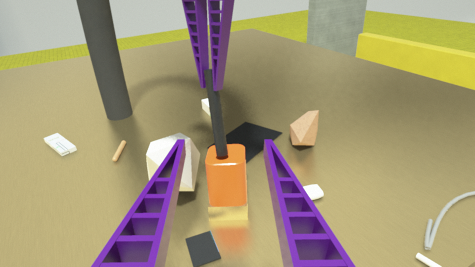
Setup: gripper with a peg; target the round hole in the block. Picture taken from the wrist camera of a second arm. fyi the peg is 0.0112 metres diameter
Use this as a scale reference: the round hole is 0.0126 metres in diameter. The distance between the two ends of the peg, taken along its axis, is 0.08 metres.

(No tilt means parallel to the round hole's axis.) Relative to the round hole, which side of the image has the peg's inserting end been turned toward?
Right

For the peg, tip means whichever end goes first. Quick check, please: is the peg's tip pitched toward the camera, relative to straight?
Yes

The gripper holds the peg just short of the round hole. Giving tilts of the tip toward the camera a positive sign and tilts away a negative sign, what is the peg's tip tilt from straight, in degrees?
+4°

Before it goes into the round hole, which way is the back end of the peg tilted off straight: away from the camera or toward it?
The back end is tilted 4° away from the camera.
